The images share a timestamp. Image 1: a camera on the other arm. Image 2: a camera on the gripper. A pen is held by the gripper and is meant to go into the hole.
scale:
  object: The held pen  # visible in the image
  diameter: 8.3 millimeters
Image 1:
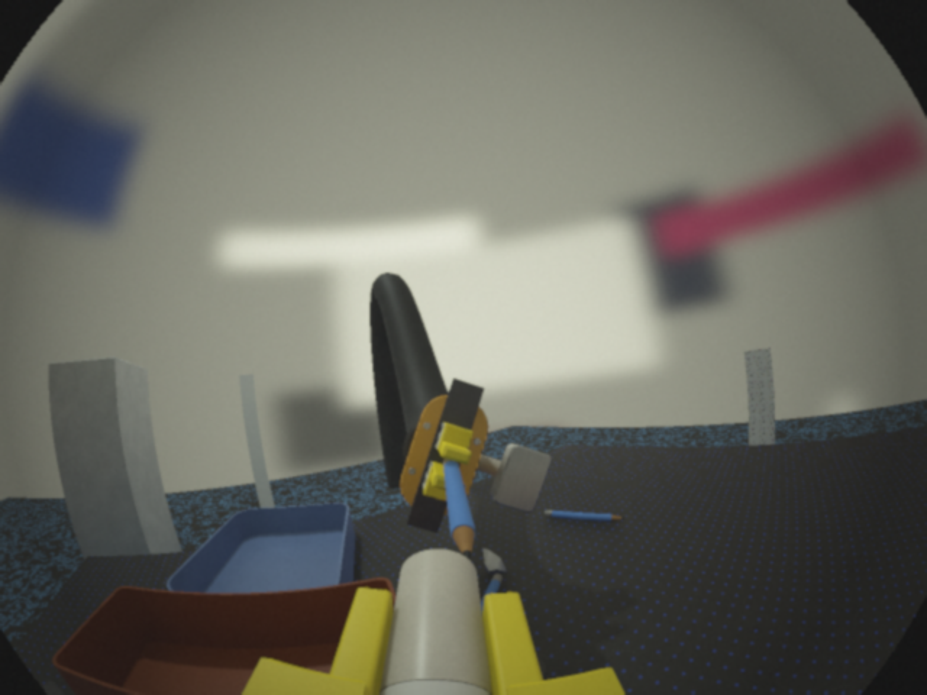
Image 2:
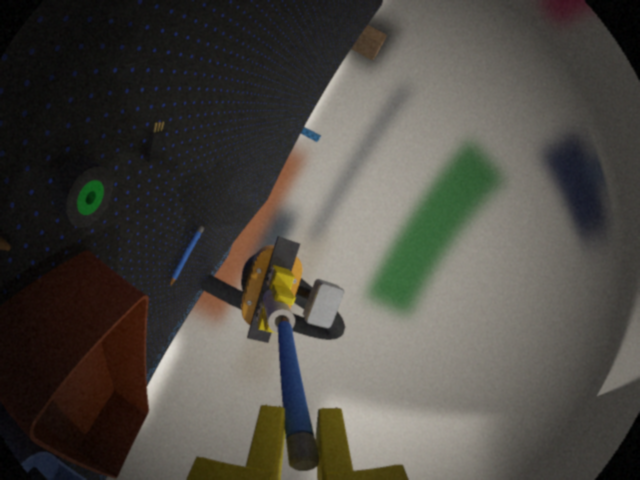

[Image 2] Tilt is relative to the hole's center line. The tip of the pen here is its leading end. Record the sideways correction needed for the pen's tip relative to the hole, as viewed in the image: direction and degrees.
Left, 6°
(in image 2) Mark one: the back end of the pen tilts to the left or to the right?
left
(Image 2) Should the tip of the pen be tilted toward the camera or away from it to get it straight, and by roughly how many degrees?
Toward the camera, 2°
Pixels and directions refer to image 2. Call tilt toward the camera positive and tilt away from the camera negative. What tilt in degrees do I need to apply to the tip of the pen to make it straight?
+2°
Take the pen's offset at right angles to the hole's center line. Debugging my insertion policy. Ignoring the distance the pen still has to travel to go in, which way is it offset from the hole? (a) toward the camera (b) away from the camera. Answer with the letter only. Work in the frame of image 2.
a
